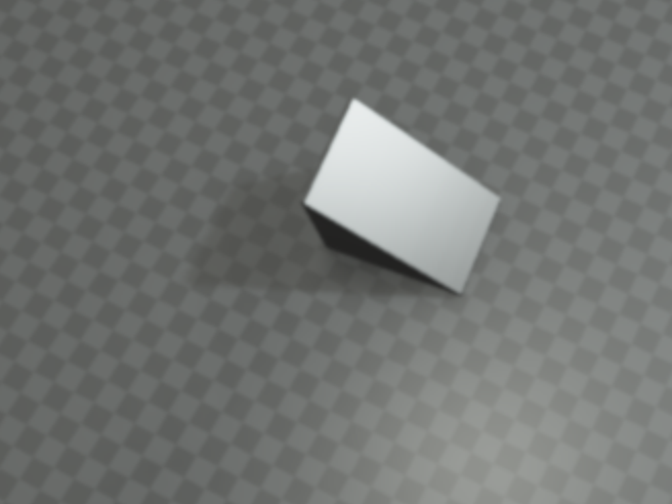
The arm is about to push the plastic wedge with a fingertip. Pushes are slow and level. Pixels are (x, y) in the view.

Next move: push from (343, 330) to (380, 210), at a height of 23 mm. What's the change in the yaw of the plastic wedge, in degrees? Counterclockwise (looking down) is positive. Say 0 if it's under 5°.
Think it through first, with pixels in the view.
In the view, it goes mostly up.
The center of mass is at (389, 201). Projected to the push's height, it's at (386, 192).
The push's line passes through the center of mass.
Pushing up, through the center of mass, slides it with almost no turn.
Answer: 0
